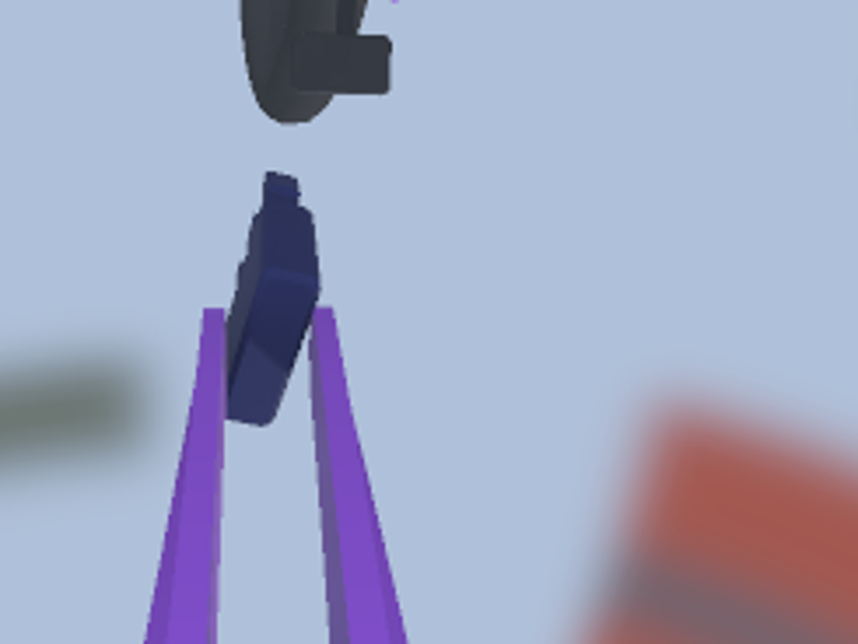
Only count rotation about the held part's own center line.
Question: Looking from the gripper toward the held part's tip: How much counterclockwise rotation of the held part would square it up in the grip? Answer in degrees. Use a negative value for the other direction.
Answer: 15
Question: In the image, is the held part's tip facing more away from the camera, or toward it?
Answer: away
